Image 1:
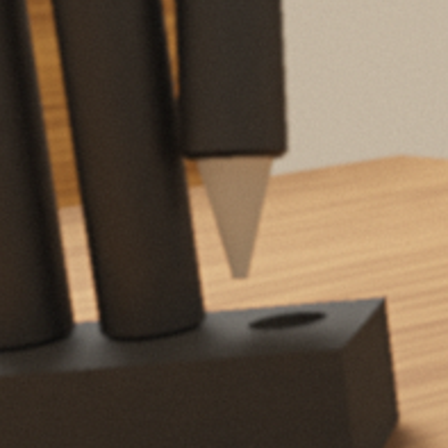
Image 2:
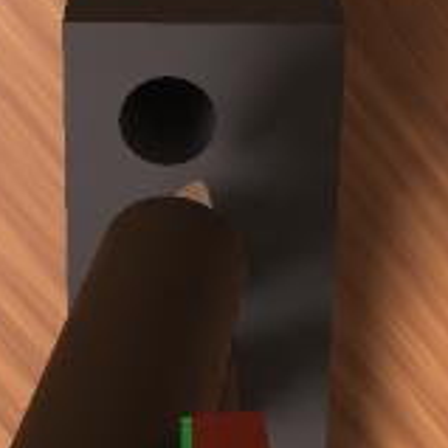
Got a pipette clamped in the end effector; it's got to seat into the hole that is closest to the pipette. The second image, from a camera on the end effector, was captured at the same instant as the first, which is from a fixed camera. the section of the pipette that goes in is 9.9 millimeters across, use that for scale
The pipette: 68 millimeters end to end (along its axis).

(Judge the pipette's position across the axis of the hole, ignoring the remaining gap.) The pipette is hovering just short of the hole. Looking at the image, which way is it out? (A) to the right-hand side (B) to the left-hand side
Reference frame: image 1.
B
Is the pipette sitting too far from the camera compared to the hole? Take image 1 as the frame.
No
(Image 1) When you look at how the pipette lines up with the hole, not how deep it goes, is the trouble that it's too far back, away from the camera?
No
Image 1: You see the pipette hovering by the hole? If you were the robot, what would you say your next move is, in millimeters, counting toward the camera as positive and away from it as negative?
-1.7 mm
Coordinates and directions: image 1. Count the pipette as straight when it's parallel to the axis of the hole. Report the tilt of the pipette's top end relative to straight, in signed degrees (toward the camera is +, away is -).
-8°
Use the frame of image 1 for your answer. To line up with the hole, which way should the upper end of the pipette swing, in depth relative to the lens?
Toward the lens
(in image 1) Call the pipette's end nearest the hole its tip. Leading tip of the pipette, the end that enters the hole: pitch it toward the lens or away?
Away
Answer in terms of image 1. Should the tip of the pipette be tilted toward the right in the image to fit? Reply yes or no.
yes
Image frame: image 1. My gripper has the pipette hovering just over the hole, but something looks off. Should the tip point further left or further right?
Further right.
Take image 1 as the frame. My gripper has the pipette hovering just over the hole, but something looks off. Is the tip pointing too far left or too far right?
Too far left.
